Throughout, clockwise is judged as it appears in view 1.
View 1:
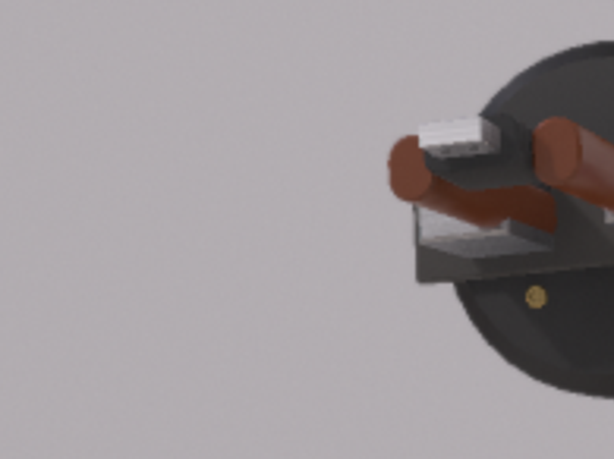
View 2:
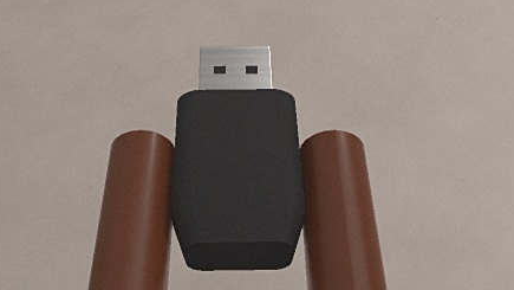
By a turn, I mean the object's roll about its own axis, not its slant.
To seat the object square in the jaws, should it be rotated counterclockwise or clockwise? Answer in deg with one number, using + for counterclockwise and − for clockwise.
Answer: 0

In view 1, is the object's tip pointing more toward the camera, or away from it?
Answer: Toward

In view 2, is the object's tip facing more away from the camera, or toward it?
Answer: Away
